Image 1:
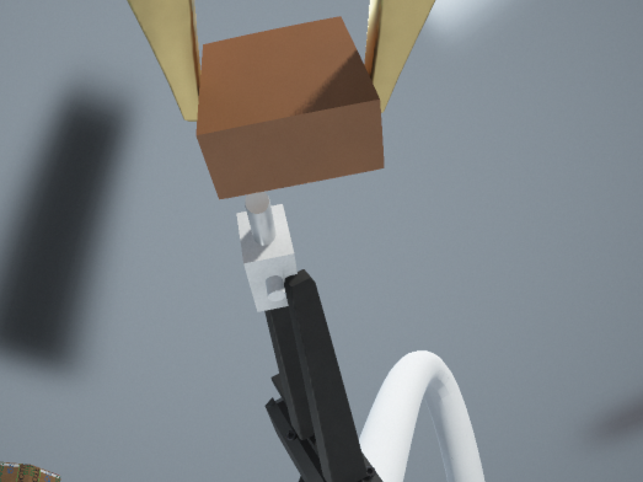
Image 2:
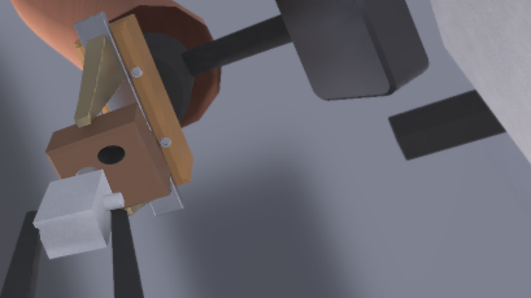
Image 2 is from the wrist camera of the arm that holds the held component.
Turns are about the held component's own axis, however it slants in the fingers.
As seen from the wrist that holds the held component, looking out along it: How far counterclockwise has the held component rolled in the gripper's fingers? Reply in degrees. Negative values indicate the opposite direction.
18.4
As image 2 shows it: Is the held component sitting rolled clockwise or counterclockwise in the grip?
Counterclockwise
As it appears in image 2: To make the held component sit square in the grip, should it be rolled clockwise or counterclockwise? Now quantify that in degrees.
18.4° clockwise
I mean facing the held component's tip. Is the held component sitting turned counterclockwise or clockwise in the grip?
Clockwise
